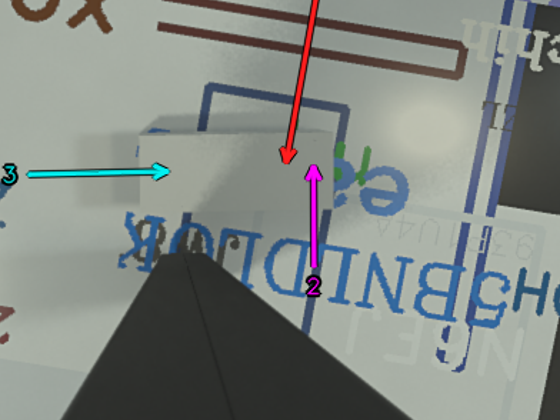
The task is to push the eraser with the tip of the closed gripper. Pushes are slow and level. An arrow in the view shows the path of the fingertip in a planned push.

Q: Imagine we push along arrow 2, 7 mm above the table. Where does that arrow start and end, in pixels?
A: From [314, 265] to [313, 167]

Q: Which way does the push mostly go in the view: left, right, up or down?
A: up

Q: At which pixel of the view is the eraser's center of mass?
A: [232, 169]

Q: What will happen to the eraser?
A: It slides, and turns counterclockwise by about 30° (seen from above).
